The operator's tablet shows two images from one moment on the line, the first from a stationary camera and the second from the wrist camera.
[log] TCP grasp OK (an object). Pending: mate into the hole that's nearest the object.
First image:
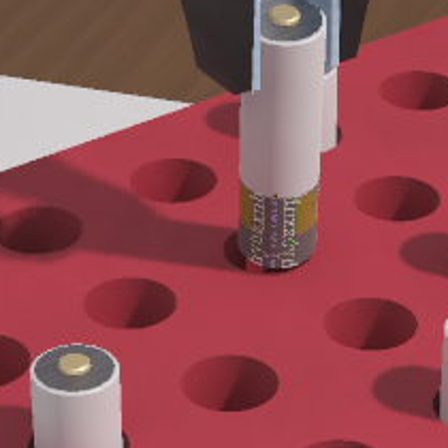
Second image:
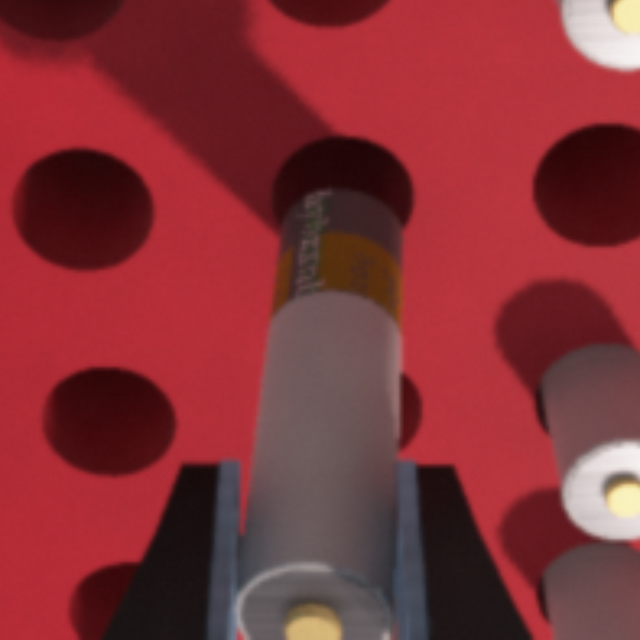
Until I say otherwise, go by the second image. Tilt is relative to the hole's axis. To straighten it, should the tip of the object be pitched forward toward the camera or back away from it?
The tip should be pitched back away from the camera.

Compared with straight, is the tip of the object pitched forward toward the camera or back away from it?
The tip is pitched forward toward the camera.

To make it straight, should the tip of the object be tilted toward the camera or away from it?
The tip should be tilted 8° away from the camera.

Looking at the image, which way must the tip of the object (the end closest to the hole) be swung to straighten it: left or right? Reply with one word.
left

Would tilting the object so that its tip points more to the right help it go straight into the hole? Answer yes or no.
no

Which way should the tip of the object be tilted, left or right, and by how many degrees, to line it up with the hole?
Left, 4 degrees

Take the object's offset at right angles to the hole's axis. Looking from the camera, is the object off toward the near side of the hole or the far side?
Far side

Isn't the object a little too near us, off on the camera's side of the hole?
No
